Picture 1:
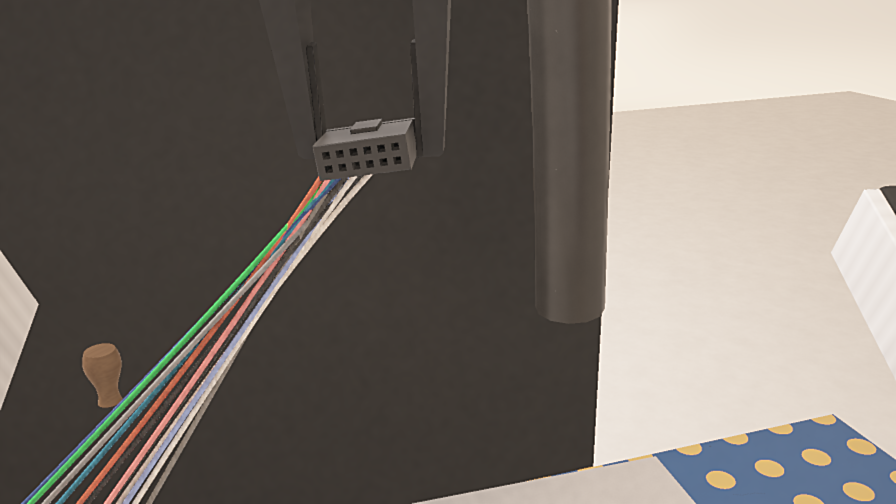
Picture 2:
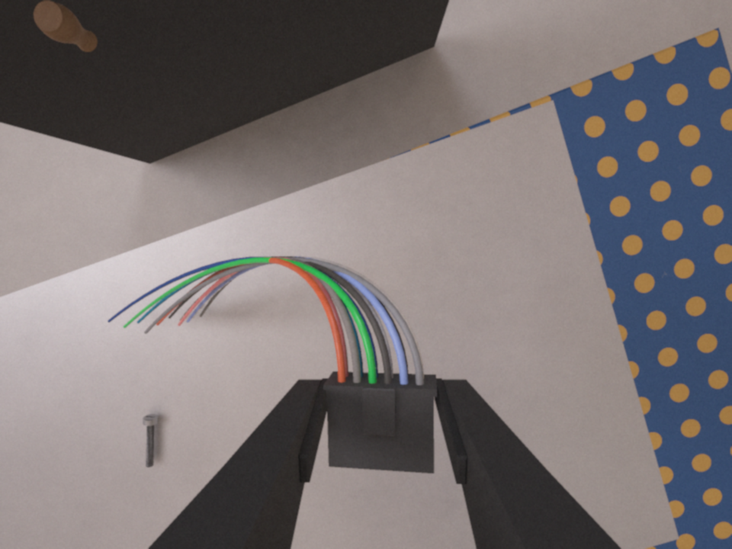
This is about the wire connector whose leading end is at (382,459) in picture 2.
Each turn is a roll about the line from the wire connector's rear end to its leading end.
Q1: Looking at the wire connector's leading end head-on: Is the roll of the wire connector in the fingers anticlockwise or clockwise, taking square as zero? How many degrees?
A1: 6° anticlockwise

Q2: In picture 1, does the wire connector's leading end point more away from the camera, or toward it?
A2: toward

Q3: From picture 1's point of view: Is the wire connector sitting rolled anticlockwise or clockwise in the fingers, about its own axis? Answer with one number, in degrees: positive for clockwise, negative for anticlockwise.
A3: -6
